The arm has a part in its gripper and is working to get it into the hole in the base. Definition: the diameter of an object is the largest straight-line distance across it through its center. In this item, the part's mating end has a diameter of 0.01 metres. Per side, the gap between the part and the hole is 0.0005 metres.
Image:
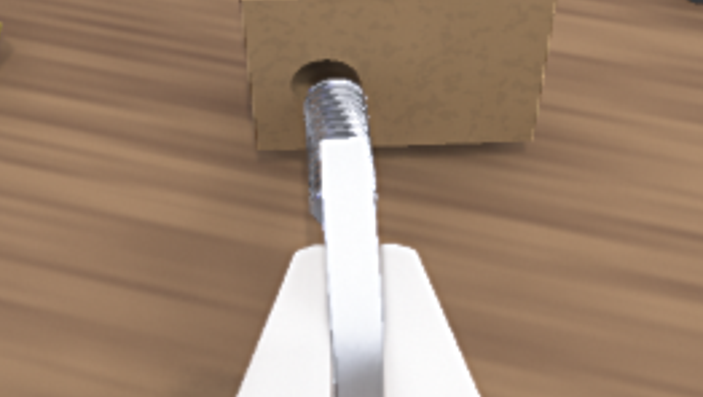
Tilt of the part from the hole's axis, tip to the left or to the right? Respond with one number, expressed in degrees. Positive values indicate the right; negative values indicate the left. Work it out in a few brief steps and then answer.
Tip at [335, 100]
50 mm back along its center line: [357, 369]
If it were straight, that would be at [345, 382]
The difference has a component of 11.7 px to the right
At about 7.76 px/mm, that's 11.7 / 7.76 = 1.5 mm
Its tail end leans asin(1.5 / 50) = 2° that way, so its tip points to the left
Final answer: -2
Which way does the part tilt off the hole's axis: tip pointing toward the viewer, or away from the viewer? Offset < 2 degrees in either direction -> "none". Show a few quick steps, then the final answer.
Tip at [335, 100]
50 mm back along its center line: [357, 369]
If it were straight, that would be at [345, 382]
The difference has a component of 11.4 px toward the viewer
At about 3.85 px/mm, that's 11.4 / 3.85 = 3.0 mm
Its tail end leans asin(3.0 / 50) = 3° that way, so its tip points away from the viewer
Final answer: Away
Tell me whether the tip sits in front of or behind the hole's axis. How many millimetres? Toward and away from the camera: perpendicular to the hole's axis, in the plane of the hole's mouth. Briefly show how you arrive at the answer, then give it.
Tip at [335, 100], hole at [325, 84]
Gap along the axis ≈ 2.8 mm
Pushed straight in, it lands at [334, 87]
Its miss has a component of 3.5 px away from the viewer
Scale that way ≈ 4.4 px/mm
Offset = 3.5 / 4.4 = 0.8 mm
Final answer: Behind, 0.8 mm
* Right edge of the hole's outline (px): [360, 83]
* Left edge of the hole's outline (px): [291, 85]
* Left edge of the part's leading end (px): [304, 102]
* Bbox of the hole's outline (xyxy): [291, 59, 360, 107]
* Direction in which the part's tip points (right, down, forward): [-0.06, -0.74, 0.67]
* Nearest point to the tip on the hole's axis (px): [326, 97]
